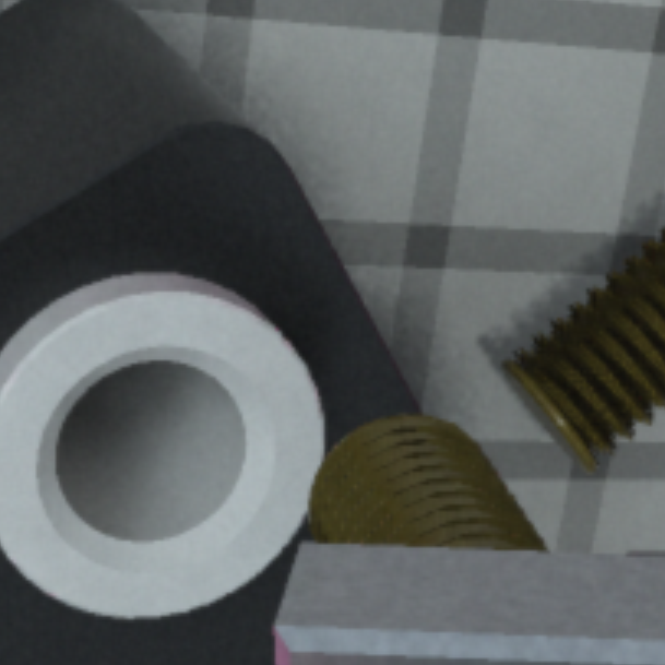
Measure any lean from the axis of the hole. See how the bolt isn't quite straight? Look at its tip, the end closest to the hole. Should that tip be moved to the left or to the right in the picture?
Left

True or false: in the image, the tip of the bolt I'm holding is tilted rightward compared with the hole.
True

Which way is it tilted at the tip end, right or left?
right

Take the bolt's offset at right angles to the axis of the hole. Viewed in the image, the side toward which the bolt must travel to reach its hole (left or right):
Left

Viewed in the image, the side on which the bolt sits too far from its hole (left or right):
Right

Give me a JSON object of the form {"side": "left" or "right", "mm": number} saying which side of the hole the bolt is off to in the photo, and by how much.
{"side": "right", "mm": 16}
